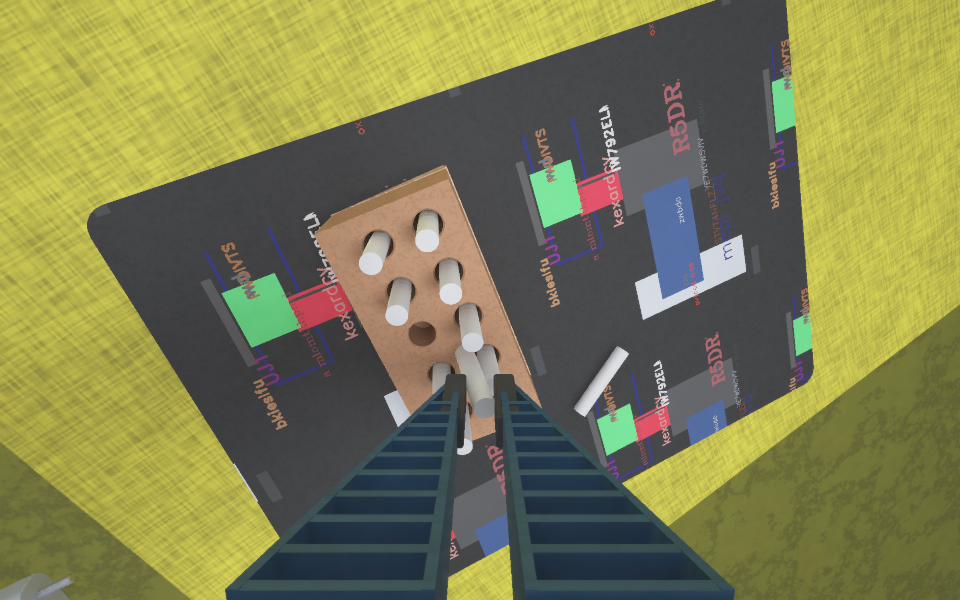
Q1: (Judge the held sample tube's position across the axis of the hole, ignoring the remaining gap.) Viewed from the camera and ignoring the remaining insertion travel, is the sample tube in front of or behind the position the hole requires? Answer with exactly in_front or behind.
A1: behind
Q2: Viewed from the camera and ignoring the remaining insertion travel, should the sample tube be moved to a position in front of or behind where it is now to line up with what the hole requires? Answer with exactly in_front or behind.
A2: in_front
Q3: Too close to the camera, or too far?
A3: Too far.
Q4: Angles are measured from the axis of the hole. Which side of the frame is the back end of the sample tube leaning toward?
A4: Right
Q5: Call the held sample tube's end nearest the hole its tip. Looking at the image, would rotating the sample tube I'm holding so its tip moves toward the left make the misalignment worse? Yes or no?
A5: Yes
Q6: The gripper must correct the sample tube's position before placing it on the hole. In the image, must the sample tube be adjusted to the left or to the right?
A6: To the left
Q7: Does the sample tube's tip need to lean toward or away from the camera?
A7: It needs to lean toward the camera.
